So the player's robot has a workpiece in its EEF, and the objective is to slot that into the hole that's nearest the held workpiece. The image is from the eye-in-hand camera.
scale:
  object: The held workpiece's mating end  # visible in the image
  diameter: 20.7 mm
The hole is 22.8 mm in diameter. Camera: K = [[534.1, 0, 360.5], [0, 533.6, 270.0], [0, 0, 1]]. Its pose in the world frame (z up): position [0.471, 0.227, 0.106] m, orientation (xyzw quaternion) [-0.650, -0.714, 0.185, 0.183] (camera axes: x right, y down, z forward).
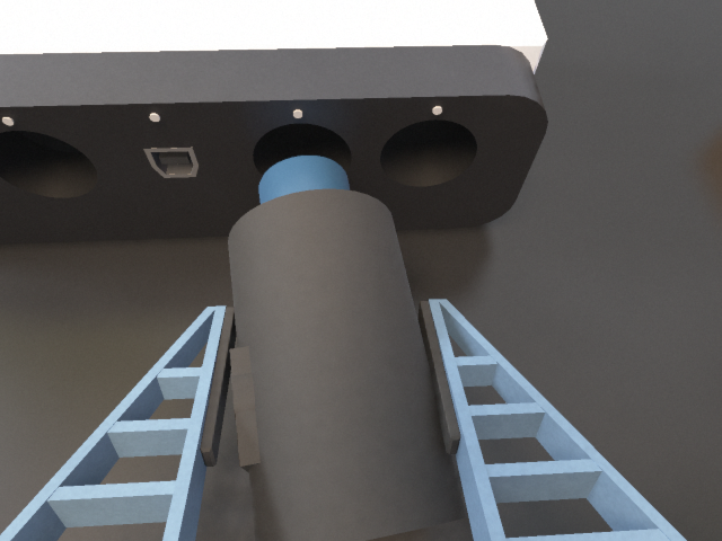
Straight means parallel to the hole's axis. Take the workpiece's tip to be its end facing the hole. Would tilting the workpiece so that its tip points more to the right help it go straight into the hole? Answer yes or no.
yes

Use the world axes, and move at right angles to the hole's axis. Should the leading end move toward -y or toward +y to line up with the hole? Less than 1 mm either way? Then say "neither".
neither

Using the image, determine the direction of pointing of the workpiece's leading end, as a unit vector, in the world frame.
[-0.96, -0.27, 0.07]

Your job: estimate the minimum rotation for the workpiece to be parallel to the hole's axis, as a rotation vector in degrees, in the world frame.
[1, -4, -7]

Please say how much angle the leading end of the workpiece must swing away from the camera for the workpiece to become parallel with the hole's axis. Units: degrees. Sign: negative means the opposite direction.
4

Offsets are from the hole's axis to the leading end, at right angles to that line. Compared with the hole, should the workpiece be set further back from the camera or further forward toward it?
Further forward
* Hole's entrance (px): (302, 159)
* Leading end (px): (303, 182)
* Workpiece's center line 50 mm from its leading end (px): (338, 393)
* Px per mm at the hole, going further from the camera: 2.9
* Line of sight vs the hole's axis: 48°
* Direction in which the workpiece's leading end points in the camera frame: [-0.18, -0.89, 0.42]
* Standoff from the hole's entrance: 4.7 mm
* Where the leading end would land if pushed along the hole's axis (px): (303, 166)
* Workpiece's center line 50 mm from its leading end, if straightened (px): (304, 392)
